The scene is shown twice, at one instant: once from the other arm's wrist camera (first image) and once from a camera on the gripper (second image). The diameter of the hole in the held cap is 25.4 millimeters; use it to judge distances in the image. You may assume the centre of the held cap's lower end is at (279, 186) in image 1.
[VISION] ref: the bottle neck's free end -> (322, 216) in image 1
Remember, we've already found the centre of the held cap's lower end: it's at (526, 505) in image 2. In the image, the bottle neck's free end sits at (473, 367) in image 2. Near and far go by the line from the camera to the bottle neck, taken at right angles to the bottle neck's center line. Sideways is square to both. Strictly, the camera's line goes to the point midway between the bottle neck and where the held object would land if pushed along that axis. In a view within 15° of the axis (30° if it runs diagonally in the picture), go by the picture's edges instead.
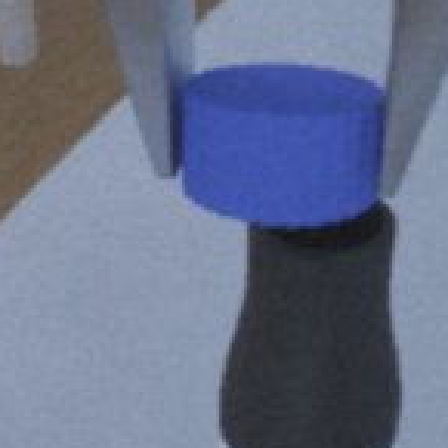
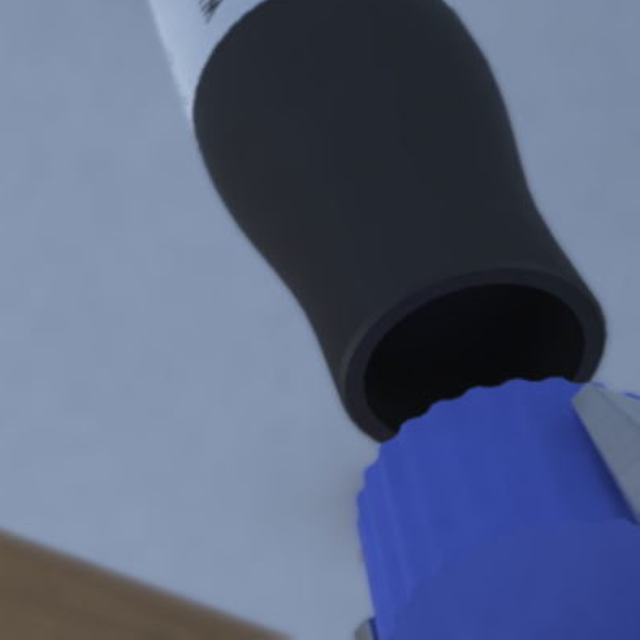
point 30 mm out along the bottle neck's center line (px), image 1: (332, 39)
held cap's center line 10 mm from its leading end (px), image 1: (282, 122)
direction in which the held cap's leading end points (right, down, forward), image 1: [-0.04, 0.94, 0.33]
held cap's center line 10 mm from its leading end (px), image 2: (559, 598)
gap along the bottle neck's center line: 8.7 mm
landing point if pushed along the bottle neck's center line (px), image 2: (488, 432)
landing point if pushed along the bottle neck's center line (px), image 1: (278, 234)
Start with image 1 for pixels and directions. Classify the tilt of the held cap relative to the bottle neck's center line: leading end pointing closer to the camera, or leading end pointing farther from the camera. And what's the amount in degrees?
9° closer
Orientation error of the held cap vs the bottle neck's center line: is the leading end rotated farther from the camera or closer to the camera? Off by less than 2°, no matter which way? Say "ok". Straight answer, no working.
closer
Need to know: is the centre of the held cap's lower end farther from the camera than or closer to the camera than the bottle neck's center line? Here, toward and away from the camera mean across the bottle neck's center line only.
closer
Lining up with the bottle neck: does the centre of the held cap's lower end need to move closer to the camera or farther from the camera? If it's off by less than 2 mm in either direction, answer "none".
farther
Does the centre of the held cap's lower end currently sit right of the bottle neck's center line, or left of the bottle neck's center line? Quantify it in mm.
6.8 mm left
